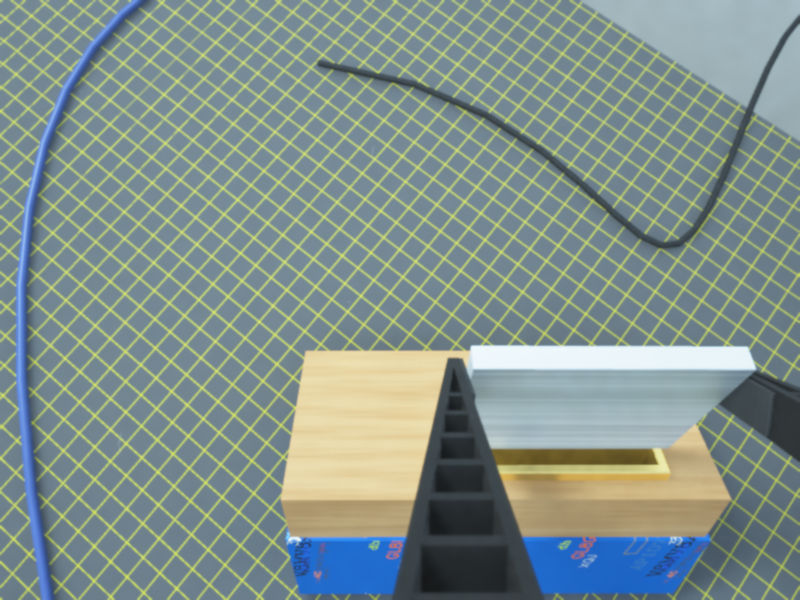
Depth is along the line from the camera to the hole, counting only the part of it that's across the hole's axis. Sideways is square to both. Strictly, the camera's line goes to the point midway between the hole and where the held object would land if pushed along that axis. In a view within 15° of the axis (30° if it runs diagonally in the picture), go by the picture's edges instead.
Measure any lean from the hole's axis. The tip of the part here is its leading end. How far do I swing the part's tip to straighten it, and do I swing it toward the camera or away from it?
14°, toward the camera
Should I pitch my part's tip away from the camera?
No.
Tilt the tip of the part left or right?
Right
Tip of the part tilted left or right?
Left
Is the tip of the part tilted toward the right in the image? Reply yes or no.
no
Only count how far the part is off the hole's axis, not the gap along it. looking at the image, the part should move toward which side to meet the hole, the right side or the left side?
the left side
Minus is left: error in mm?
1.2 mm
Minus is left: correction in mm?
-1.2 mm
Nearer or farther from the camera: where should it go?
nearer
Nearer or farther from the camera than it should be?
farther
